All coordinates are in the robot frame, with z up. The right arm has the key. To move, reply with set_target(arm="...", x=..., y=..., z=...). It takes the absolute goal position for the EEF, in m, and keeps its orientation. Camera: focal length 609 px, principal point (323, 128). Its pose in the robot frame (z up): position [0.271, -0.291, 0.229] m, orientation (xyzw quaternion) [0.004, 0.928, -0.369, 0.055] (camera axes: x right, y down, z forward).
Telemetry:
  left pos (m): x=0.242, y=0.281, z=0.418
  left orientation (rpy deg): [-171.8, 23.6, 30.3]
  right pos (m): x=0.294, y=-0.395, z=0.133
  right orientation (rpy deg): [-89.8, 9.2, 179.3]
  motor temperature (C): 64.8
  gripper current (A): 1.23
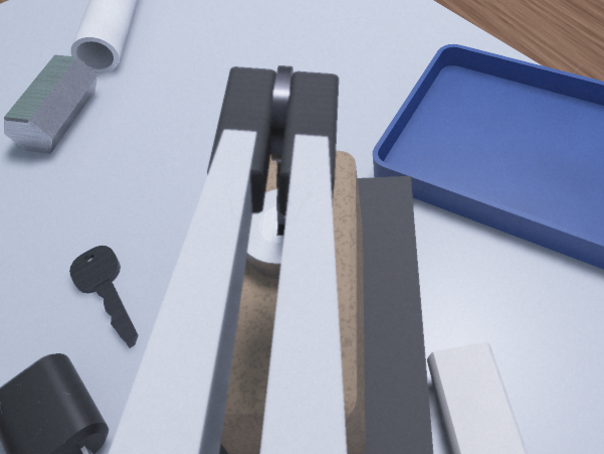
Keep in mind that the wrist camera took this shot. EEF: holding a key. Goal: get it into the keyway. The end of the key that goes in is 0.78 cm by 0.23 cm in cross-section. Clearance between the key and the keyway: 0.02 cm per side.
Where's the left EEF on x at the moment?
0.242 m
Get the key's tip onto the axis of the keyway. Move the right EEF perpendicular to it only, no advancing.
set_target(arm="right", x=0.295, y=-0.398, z=0.133)
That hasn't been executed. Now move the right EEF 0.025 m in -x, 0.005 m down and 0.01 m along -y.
set_target(arm="right", x=0.269, y=-0.405, z=0.128)
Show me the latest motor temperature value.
64.8 C
